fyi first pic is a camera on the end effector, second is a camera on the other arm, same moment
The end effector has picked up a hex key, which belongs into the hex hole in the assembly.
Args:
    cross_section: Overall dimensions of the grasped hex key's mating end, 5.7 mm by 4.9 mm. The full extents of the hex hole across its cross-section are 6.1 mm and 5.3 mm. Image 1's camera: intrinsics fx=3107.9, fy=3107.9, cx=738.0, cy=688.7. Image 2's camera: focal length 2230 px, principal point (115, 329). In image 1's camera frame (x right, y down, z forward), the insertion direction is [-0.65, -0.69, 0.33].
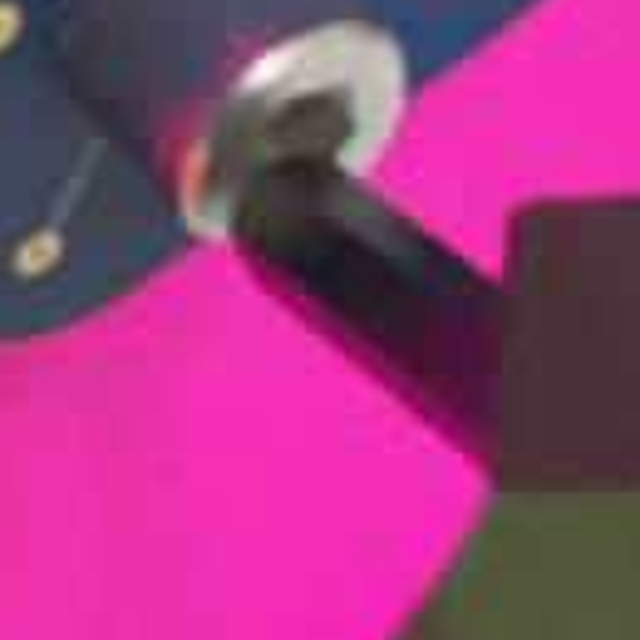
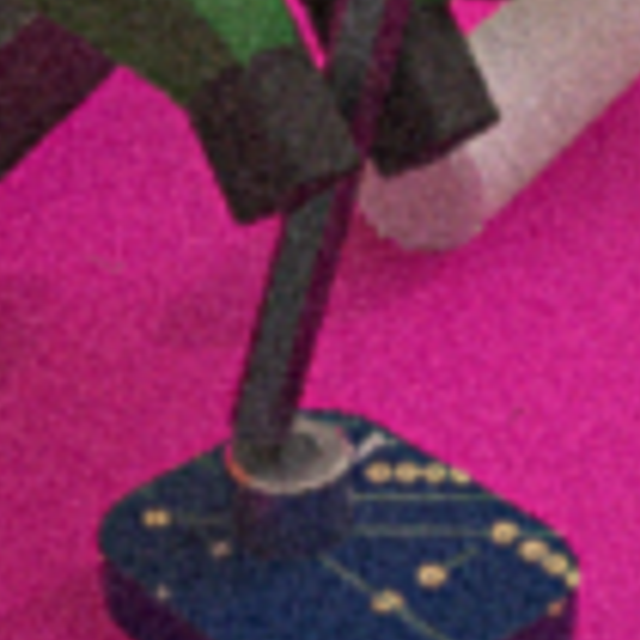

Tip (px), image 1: (286, 216)
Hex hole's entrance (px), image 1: (301, 143)
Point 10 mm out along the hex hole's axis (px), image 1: (466, 316)
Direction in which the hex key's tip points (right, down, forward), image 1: [-0.57, -0.47, 0.67]
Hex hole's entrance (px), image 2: (287, 450)
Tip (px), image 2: (256, 437)
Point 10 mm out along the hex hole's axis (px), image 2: (282, 348)
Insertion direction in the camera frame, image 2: [0.09, 0.84, 0.53]
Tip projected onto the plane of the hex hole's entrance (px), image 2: (257, 448)
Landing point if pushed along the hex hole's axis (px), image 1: (268, 196)
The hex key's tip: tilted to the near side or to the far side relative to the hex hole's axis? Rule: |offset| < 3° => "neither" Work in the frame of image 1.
Far side
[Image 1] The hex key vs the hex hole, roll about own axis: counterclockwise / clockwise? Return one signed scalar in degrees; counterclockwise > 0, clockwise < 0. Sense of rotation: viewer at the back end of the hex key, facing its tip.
0
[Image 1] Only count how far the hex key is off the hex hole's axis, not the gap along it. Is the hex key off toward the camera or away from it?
away
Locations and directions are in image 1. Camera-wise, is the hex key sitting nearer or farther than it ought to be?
farther
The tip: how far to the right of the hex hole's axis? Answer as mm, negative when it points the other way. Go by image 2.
-2
